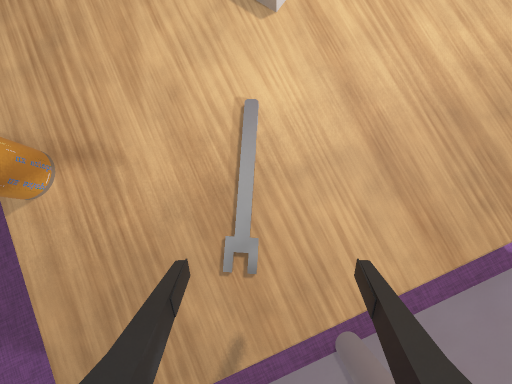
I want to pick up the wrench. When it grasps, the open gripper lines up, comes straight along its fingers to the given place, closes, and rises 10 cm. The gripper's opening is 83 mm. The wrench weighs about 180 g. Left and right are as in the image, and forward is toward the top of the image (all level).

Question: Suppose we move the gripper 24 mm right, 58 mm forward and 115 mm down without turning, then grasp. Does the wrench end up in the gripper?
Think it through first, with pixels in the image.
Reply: Open fingertips: (251, 189) and (339, 187)
Their height above the table: 8 mm
Way in: a finger hits the wrench at (251, 195).
Answer: No

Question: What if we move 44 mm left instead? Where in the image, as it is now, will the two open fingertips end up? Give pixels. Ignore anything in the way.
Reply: (104, 266) and (265, 266)

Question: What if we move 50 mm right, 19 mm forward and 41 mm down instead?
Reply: (284, 230) and (413, 229)

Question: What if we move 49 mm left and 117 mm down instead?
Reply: (175, 250) and (263, 250)

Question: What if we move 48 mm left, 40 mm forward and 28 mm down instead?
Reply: (130, 196) and (259, 194)

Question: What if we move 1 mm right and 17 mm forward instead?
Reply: (192, 233) and (355, 232)

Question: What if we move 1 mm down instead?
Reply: (188, 266) and (354, 267)

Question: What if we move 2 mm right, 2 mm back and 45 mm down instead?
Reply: (212, 261) and (337, 261)
